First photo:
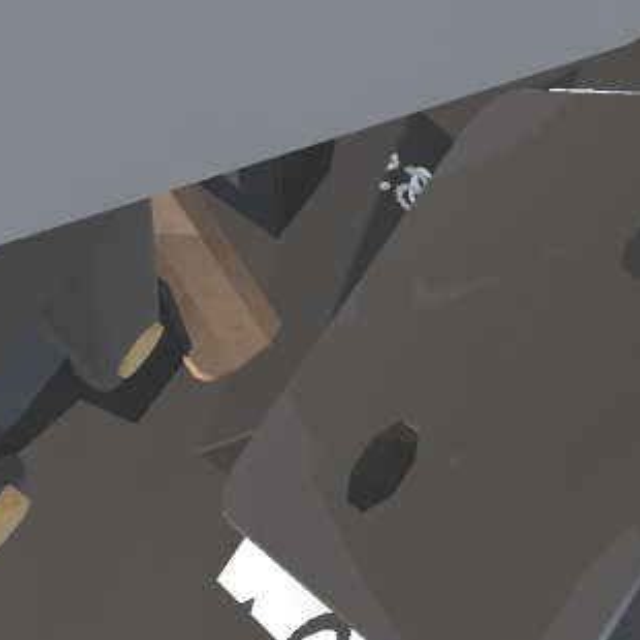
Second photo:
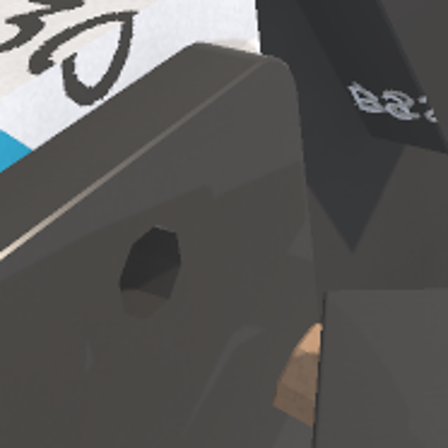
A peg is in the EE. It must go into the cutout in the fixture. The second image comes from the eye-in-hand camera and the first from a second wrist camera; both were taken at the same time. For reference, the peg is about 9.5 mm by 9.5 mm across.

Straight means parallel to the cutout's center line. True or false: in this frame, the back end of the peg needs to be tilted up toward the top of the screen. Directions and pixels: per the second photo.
True
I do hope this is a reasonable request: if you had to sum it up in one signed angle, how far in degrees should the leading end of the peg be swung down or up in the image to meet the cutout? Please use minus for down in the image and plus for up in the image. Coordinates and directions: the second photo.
-11°
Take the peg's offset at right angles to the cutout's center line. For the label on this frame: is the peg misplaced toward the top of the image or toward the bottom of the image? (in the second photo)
Bottom
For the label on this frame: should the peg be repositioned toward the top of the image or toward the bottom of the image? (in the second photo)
Top
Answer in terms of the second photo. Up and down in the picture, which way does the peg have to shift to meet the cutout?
Up
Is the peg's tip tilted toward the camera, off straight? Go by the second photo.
Yes.
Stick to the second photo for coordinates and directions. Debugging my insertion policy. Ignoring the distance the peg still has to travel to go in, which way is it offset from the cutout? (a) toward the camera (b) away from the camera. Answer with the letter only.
a
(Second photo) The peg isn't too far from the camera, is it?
No, it isn't.
